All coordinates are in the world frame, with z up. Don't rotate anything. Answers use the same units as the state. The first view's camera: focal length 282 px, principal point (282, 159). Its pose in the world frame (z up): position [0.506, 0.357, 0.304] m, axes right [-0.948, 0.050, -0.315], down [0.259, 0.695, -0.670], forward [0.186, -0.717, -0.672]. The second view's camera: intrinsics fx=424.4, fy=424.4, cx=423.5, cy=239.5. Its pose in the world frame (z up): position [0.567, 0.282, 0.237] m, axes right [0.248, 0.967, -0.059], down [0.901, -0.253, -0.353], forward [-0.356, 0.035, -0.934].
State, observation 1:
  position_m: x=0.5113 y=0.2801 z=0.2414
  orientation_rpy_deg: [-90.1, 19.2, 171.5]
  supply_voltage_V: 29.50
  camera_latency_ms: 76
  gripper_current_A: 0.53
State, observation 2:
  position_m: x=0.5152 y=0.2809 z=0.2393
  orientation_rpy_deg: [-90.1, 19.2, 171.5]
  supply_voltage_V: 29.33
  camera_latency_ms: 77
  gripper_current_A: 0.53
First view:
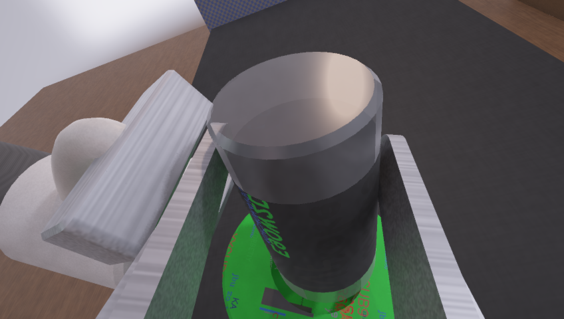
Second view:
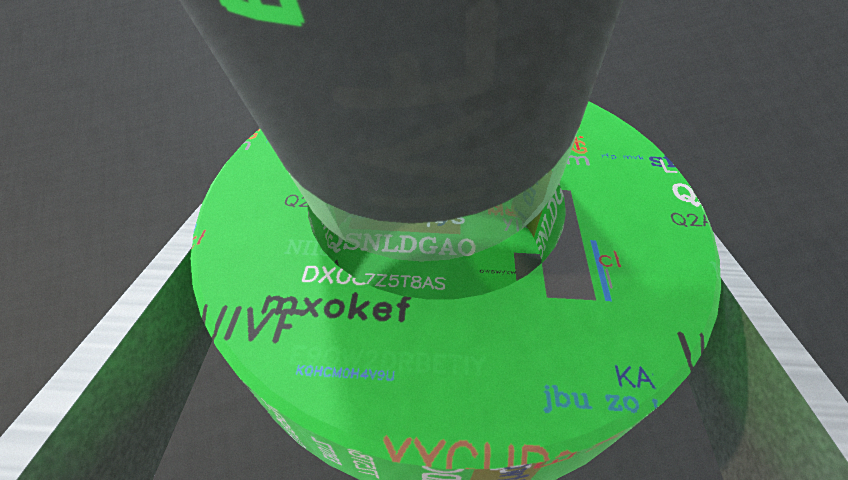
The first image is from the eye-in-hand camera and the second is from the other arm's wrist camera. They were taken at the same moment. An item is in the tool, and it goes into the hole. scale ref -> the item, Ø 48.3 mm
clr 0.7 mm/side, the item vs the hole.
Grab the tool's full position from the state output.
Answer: x=0.5152 y=0.2809 z=0.2393
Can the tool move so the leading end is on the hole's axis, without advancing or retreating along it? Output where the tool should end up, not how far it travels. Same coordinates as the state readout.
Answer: x=0.5179 y=0.2818 z=0.2401
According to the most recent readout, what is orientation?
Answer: [-90.1, 19.2, 171.5]
